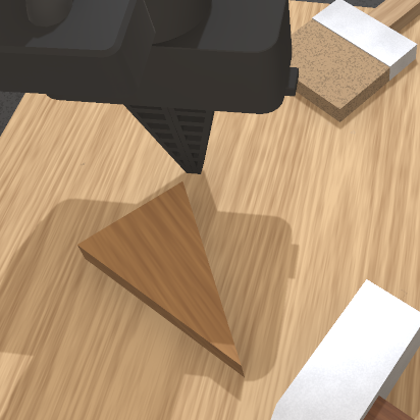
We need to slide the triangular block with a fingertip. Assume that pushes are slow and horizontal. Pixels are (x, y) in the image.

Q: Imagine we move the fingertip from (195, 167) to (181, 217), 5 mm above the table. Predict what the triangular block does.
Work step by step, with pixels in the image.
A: In the image, it goes mostly down.
The center of mass is at (167, 265).
The push's line passes through the center of mass.
Pushing down, through the center of mass, slides it with almost no turn.
Answer: It slides along with almost no turn.
